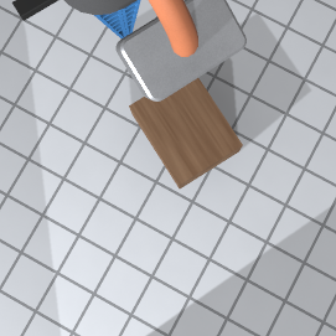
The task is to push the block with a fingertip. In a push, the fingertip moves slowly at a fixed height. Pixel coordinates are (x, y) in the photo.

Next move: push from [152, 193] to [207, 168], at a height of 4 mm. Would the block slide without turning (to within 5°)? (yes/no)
no
